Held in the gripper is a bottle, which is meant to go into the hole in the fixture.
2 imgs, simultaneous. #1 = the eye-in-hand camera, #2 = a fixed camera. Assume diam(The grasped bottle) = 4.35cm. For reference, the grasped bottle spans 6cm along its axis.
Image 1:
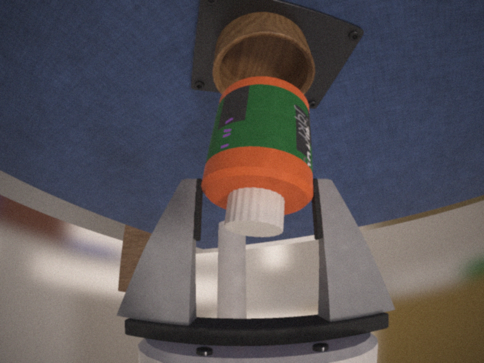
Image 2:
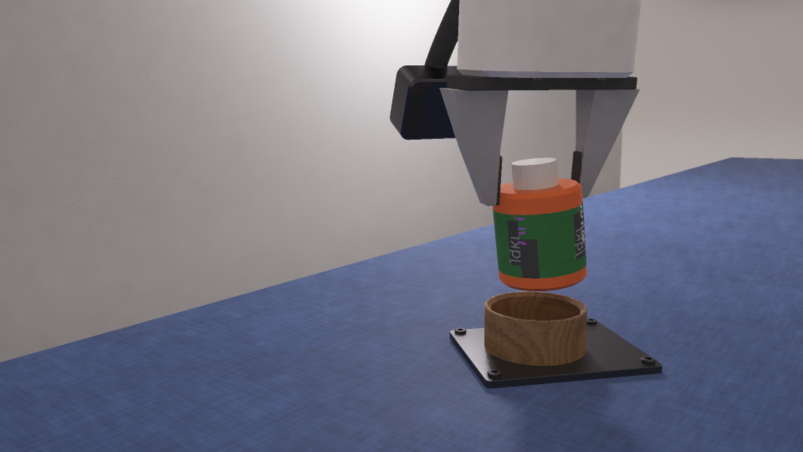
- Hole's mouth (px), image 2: (535, 305)
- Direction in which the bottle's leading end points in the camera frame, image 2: [0.12, 0.97, 0.21]
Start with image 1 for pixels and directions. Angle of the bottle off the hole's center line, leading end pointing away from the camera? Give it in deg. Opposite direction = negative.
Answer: 1
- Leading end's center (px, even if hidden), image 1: (264, 108)
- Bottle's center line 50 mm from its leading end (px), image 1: (255, 205)
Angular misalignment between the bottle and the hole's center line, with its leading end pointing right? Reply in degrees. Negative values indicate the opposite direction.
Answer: 6
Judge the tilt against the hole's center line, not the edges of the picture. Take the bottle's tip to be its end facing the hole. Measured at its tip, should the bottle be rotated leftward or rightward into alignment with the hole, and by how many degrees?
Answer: Leftward, 6°
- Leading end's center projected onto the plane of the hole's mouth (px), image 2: (541, 309)
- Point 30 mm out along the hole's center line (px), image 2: (536, 248)
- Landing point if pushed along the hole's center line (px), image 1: (262, 86)
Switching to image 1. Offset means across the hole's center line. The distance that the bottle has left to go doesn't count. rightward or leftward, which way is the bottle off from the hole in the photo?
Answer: leftward
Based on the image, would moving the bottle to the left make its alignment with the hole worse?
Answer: Yes
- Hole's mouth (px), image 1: (264, 76)
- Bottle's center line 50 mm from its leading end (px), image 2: (535, 181)
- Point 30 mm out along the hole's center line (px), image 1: (268, 120)
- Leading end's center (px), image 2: (542, 278)
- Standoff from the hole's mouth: 16.2 mm
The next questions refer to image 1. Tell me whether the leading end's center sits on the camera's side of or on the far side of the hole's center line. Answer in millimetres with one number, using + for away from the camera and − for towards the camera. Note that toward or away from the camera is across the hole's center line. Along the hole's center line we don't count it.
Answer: 7.0
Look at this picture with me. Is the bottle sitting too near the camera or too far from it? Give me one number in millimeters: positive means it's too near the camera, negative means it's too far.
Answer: -7.0 mm
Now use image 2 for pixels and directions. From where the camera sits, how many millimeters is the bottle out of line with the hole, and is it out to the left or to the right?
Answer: 3.5 mm, to the right
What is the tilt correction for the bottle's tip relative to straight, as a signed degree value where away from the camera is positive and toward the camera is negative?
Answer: -4°
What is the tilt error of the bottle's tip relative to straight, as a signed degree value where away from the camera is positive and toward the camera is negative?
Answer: +4°
